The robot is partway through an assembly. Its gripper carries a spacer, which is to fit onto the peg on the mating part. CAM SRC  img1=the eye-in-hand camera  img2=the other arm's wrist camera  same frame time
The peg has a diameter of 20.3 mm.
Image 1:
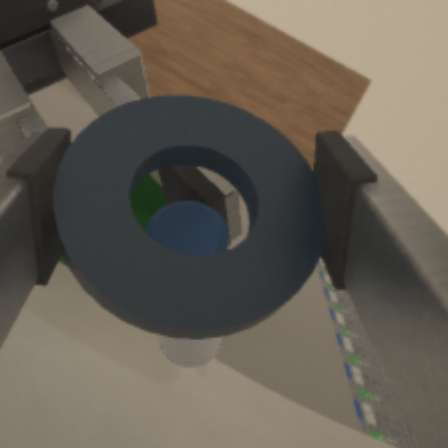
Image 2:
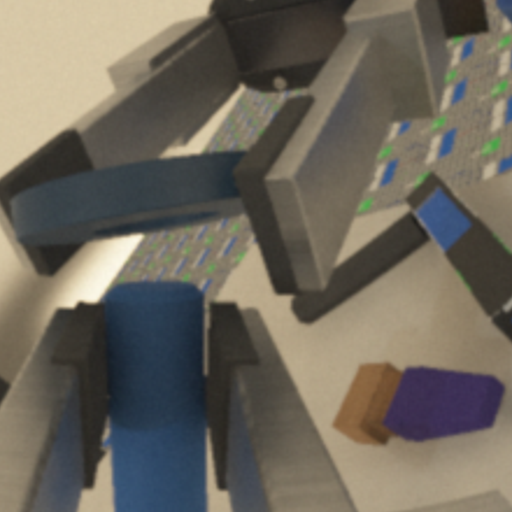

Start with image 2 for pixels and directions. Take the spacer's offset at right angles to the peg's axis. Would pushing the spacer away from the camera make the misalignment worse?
Yes
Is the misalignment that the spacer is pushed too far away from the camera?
Yes
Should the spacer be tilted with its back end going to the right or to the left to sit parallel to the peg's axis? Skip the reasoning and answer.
right
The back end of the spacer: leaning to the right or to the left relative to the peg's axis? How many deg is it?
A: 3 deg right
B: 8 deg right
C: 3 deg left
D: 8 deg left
D
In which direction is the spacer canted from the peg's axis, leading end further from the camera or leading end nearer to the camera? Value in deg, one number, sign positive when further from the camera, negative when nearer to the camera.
-6
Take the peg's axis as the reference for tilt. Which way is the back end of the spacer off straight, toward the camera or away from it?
Away from the camera, by 6°.
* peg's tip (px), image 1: (186, 232)
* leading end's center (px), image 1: (188, 214)
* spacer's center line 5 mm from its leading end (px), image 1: (192, 203)
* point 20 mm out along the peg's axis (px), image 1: (185, 189)
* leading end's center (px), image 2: (156, 224)
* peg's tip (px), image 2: (154, 285)
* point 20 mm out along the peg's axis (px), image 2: (151, 186)
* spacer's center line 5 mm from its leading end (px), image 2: (152, 200)
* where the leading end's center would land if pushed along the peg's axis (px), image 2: (157, 284)
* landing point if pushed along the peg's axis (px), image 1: (189, 238)
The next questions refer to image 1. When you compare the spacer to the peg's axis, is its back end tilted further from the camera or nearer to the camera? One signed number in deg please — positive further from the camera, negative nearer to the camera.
0
